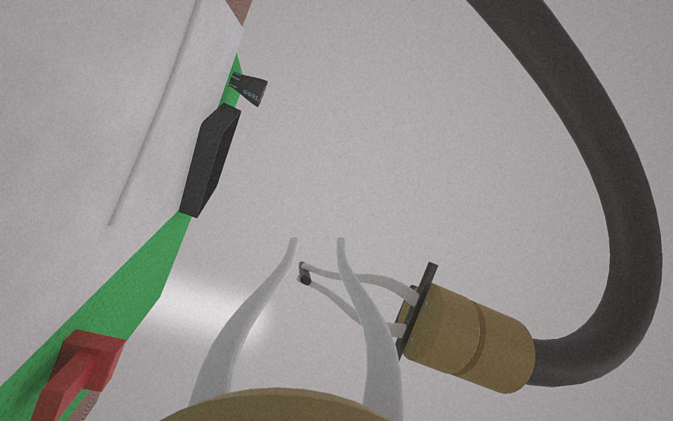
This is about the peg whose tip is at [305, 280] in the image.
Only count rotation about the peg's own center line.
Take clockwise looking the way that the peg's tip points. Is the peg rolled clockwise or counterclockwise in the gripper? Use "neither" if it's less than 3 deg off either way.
counterclockwise
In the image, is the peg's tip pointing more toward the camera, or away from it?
toward
